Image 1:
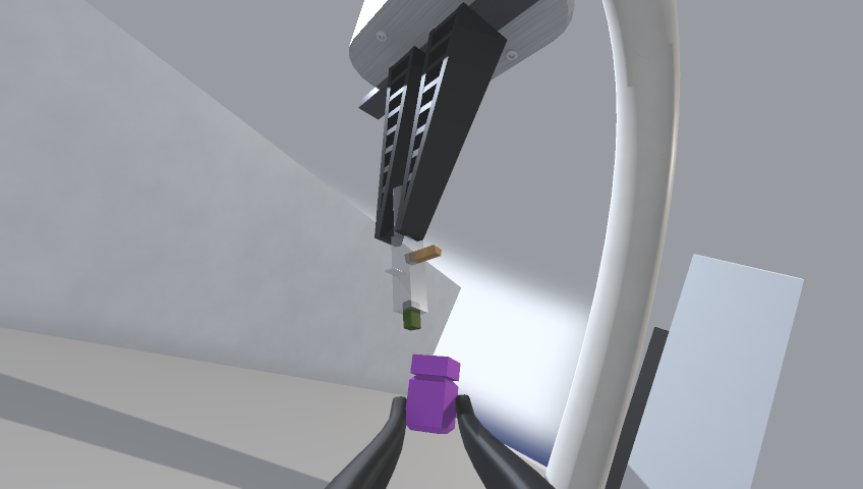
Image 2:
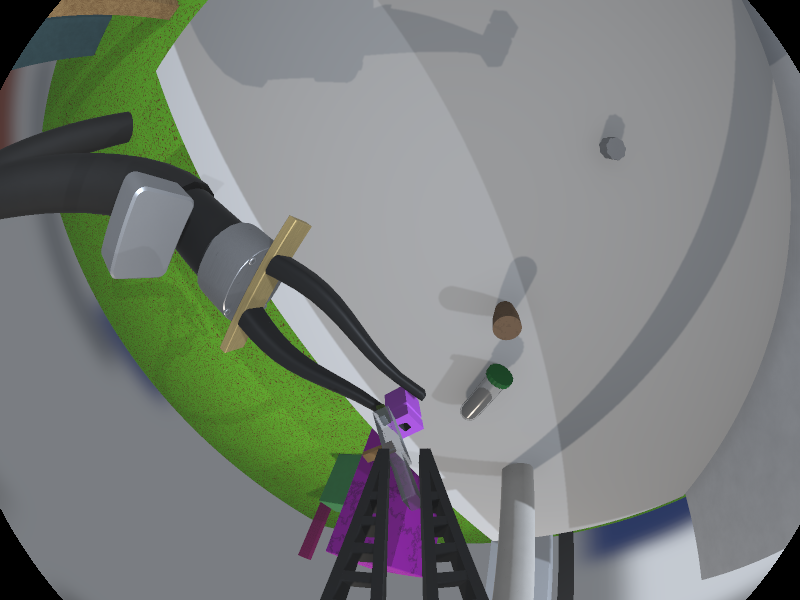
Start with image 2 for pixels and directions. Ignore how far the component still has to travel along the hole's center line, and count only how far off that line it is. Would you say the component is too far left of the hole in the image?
Yes
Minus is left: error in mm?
-10.2 mm
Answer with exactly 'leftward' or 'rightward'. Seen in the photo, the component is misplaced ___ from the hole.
leftward
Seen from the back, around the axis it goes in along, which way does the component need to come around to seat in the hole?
Counterclockwise
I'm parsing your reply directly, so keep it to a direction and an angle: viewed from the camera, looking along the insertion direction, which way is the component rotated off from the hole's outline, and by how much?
clockwise 14°
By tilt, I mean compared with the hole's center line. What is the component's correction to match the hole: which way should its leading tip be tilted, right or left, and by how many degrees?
Right, 10 degrees
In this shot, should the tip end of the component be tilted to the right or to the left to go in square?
It should be tilted to the right.
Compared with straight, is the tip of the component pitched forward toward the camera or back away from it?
The tip is pitched back away from the camera.
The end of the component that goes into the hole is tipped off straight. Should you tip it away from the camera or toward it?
toward
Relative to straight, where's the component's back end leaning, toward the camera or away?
It's leaning toward the camera.
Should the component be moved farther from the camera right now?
Yes
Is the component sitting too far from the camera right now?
No
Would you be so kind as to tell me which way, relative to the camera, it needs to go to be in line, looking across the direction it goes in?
Away from the camera
